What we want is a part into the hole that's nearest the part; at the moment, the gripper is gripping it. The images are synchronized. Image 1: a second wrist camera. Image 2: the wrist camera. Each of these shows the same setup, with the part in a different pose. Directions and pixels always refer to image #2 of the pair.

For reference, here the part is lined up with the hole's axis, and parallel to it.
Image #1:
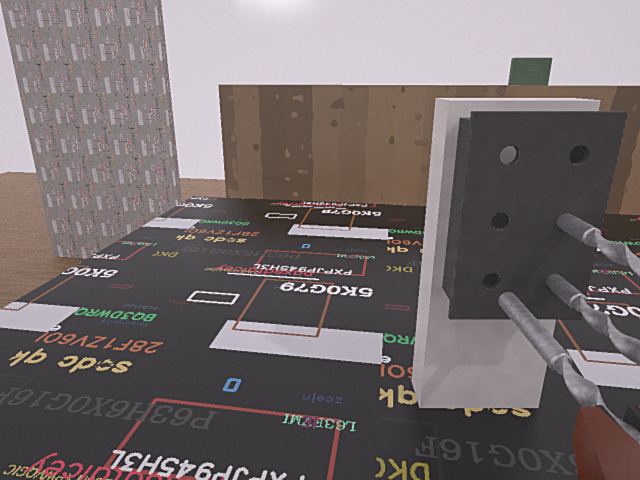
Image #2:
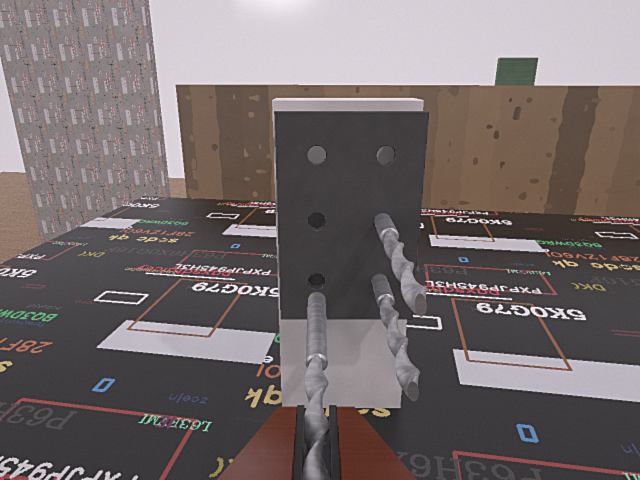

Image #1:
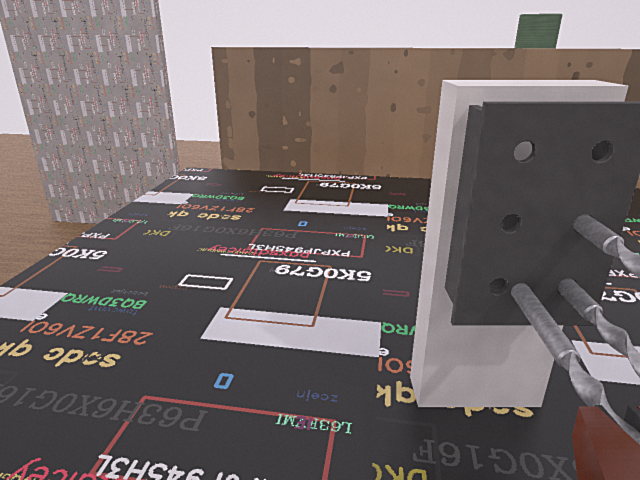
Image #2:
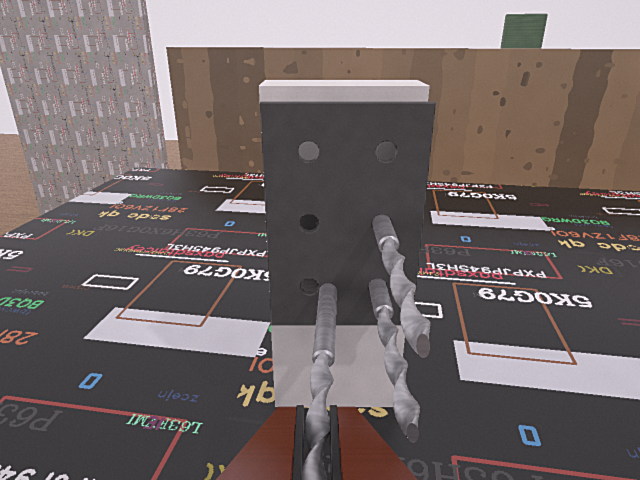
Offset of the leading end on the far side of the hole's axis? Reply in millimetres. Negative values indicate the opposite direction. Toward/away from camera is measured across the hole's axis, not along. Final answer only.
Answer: 0.3

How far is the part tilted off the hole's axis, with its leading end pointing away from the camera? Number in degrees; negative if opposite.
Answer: 1.4
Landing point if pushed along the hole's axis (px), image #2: [328, 287]
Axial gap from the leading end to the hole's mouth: 1.8 mm

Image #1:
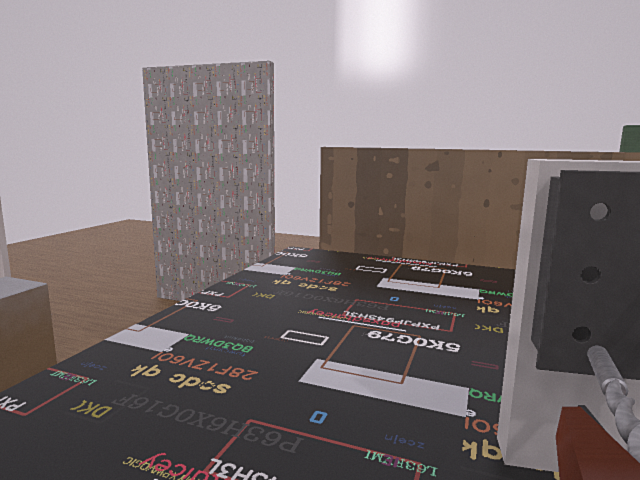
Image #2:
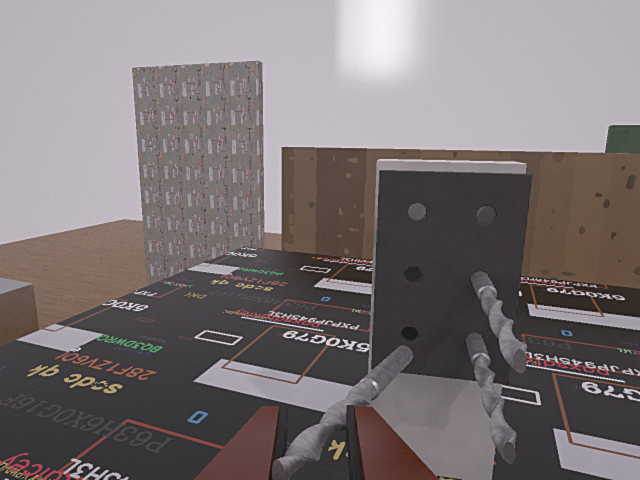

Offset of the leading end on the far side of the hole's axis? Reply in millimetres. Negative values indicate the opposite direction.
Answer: -1.1

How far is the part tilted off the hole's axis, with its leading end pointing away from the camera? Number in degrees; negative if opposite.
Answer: 10.0
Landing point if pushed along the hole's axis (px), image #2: [405, 331]
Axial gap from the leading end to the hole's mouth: 18.1 mm

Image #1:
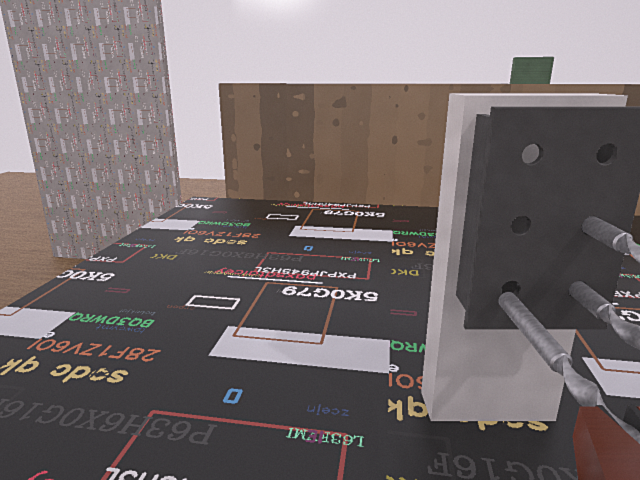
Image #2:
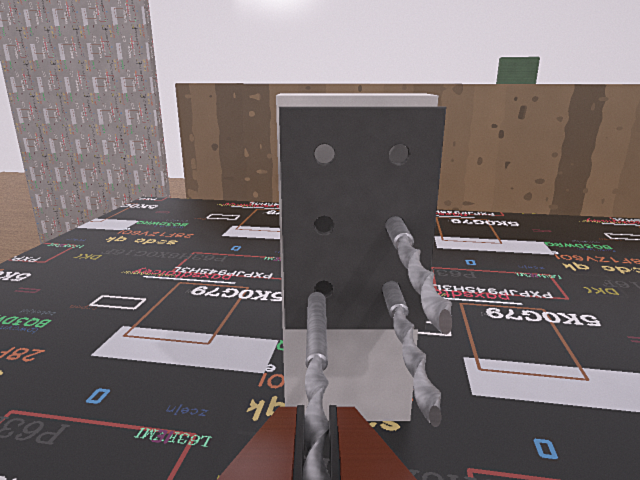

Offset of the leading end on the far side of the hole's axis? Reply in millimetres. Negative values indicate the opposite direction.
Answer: 2.0

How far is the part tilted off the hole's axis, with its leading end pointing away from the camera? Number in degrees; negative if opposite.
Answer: 0.0
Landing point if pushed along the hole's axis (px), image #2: [316, 295]
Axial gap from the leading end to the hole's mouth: 3.0 mm
